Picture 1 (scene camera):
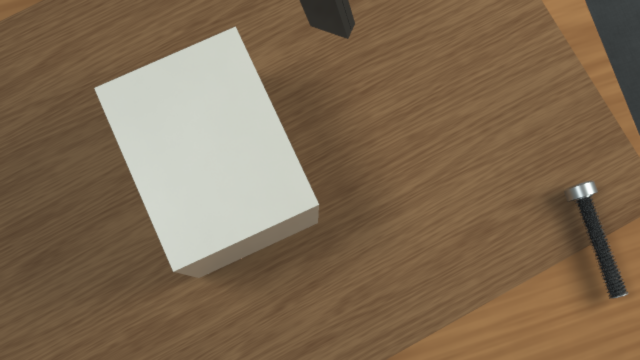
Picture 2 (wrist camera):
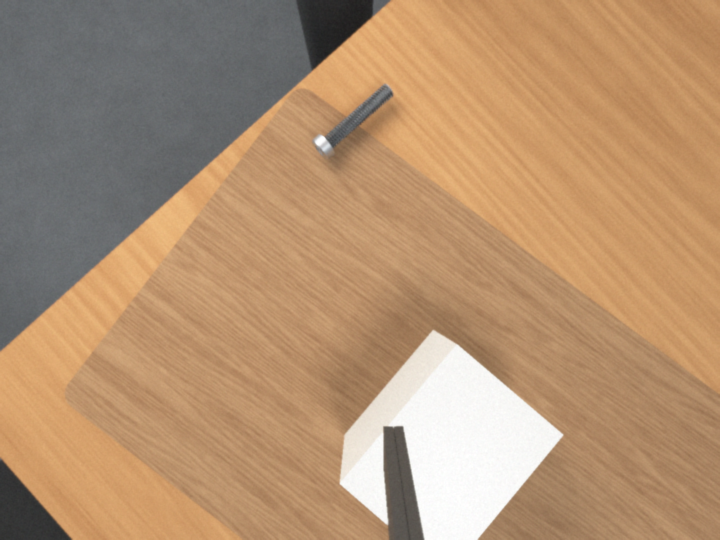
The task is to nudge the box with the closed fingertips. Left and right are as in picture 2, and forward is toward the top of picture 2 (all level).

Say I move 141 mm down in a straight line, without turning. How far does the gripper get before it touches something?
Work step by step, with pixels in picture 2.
Path of the gripper's tip: (393, 447) to (376, 366)
Height above the table: 204 mm to 63 mm
Nothing is in the way.
Answer: All the way
